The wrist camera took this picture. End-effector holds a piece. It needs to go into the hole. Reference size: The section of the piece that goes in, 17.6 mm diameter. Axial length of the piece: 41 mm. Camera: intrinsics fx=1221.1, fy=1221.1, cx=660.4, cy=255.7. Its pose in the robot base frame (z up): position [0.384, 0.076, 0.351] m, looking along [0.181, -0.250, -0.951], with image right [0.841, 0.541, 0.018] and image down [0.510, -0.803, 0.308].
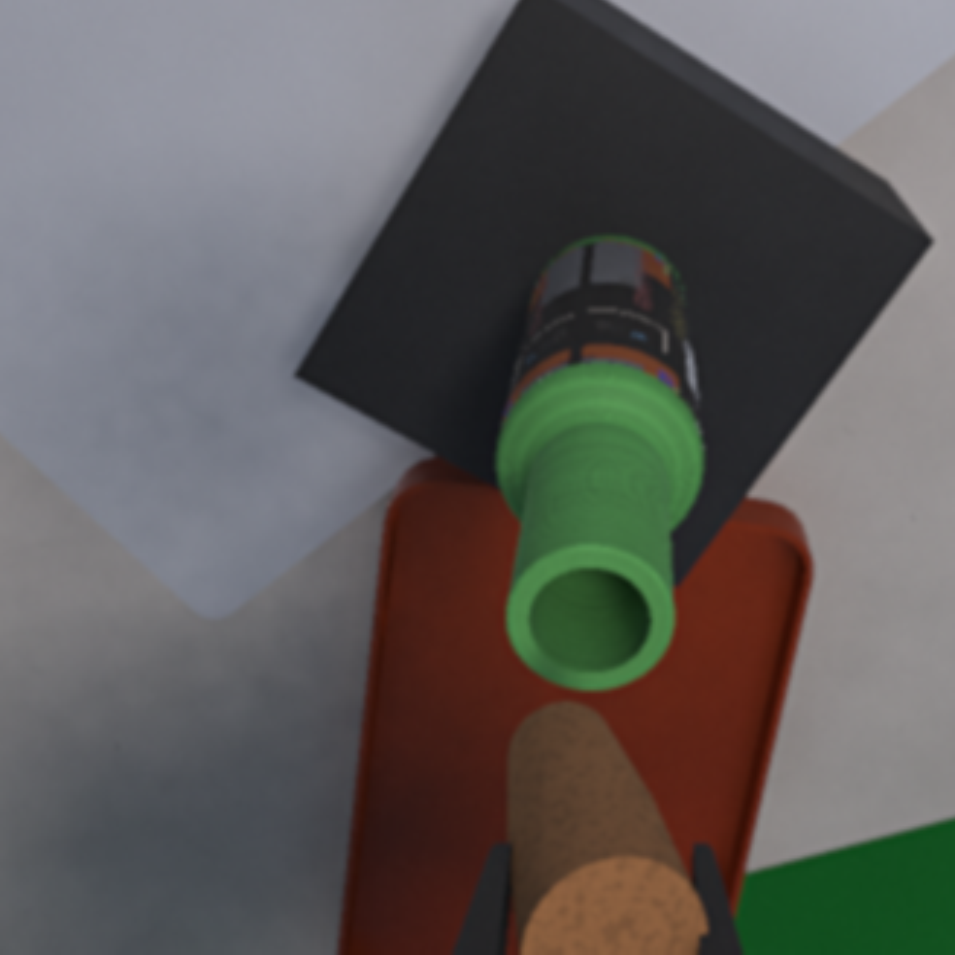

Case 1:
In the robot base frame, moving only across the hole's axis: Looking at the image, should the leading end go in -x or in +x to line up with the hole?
+x
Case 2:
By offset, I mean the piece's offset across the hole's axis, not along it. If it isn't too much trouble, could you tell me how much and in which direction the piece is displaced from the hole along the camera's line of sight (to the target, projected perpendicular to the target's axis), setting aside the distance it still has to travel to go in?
3.2 mm away from the camera
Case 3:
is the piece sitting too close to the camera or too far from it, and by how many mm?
too far from the camera, 3.2 mm
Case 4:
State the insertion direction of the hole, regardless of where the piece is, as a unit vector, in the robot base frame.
[0.00, 0.00, -1.00]
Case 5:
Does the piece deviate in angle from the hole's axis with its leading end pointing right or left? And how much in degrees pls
left, 10 degrees
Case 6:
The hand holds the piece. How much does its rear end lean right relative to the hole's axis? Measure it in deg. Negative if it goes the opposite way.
+10
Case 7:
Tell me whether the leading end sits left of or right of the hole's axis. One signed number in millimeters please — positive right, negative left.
-2.7
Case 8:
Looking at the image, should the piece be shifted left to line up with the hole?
No
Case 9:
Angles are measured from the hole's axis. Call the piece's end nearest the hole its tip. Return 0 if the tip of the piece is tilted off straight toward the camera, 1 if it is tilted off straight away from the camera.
1
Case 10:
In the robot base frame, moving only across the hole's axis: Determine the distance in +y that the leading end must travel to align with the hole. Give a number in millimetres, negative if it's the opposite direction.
+4.1
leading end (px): (561, 753)
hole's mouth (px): (590, 621)
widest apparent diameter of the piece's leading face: 109 px
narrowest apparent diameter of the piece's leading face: 98 px
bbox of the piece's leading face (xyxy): [508, 702, 612, 804]
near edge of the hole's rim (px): (594, 567)
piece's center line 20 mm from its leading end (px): (584, 835)
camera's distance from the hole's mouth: 19.1 cm
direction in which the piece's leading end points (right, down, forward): [-0.21, -0.07, 0.97]
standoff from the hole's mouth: 24.9 mm
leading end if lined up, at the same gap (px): (583, 734)
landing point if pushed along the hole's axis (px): (571, 638)
